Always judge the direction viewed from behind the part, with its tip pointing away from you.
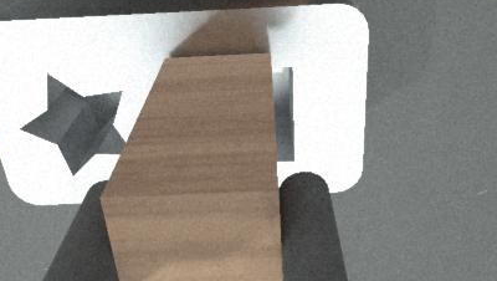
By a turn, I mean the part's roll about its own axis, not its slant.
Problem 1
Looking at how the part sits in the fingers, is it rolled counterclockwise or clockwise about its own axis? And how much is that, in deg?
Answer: 0°
